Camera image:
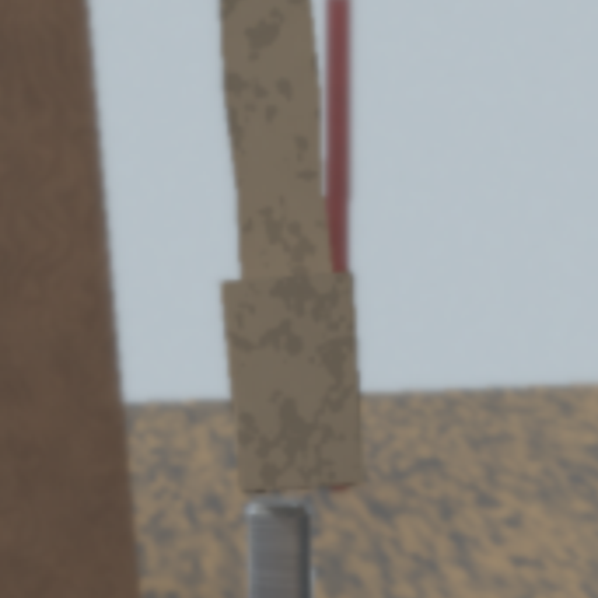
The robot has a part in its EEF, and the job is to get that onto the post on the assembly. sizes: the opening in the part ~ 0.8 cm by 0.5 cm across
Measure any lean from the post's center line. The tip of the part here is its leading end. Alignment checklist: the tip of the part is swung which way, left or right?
right

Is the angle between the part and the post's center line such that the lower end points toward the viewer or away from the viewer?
toward

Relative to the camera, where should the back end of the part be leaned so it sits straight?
Toward the camera

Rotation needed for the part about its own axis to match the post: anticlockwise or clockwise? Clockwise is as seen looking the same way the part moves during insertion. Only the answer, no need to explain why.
clockwise

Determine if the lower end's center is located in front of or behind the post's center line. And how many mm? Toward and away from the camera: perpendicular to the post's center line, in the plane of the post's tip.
in front, 0.9 mm

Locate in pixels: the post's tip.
[279, 501]

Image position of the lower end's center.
[301, 483]

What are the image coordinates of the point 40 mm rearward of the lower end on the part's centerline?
[269, 65]

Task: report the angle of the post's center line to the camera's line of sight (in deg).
74 deg

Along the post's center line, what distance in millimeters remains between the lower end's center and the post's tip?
2.2 mm

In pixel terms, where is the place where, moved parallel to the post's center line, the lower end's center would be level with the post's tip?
[301, 503]
